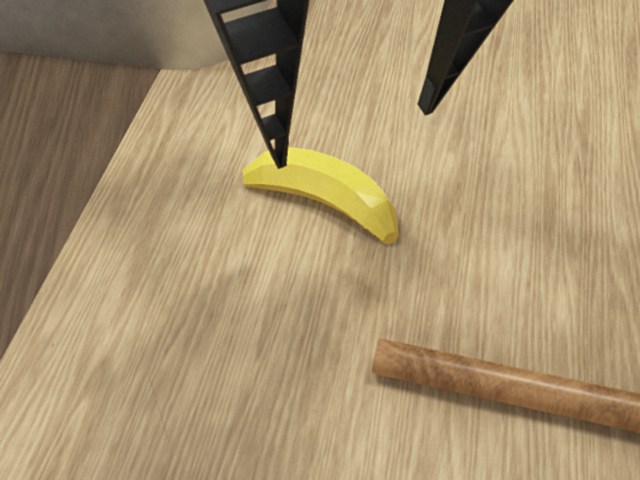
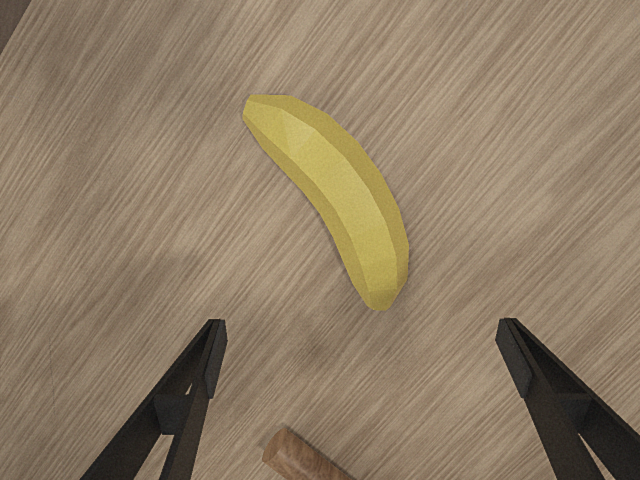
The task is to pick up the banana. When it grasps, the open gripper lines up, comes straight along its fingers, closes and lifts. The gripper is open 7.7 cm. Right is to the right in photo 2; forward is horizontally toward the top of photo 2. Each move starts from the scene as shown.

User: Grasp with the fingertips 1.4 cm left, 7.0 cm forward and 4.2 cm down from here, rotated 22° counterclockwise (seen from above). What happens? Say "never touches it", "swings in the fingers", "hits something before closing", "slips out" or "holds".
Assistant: never touches it

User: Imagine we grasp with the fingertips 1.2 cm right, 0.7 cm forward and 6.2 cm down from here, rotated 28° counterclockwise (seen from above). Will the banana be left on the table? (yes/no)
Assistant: no

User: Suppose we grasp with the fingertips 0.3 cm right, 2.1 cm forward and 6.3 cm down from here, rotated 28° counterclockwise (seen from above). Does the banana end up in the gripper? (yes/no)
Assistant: yes

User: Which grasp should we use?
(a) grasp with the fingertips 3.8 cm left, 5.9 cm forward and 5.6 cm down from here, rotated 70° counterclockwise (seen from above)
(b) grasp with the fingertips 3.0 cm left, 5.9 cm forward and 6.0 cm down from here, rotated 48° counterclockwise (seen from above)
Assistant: (b)

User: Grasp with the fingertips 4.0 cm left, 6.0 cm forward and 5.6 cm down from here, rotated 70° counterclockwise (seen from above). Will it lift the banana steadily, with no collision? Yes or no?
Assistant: No

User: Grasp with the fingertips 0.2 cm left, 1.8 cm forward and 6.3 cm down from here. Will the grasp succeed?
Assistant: Yes
